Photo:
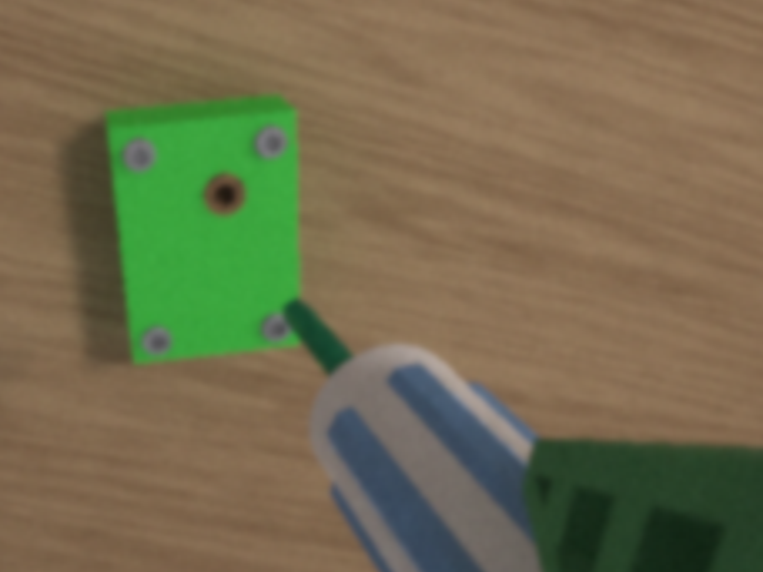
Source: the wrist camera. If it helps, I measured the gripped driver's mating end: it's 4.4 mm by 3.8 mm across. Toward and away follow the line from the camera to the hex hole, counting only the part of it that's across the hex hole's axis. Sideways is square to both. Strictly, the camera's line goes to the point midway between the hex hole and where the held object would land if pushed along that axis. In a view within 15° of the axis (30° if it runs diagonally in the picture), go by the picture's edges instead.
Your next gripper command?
Swing the gripped driver's rear end 6° left, pivoting on its tip. Twist it 5° counterclockwise, as seen from its rear end. Shift the gripped driver 1.5 mm left and 1.3 mm toward the camera. Then slide it straight in.
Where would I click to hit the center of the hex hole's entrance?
(225,195)
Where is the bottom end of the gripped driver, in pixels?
(294,310)
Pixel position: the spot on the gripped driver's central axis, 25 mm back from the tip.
(355,382)
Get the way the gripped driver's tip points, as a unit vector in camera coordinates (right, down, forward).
[-0.20, -0.42, 0.89]
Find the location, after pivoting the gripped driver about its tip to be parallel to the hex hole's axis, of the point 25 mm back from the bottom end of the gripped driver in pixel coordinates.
(337,390)
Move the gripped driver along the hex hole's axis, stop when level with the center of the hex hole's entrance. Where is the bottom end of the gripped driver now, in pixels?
(234,197)
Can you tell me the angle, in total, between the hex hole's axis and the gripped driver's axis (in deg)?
6
